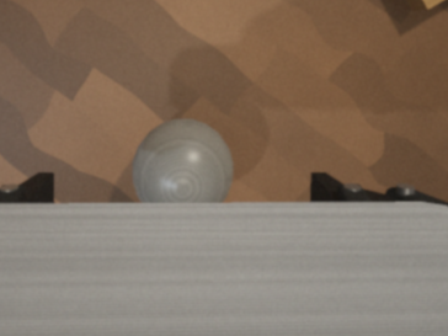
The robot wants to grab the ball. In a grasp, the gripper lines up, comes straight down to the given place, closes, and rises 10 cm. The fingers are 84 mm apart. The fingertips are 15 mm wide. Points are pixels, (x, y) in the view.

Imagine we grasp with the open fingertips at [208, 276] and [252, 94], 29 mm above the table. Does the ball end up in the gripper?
No
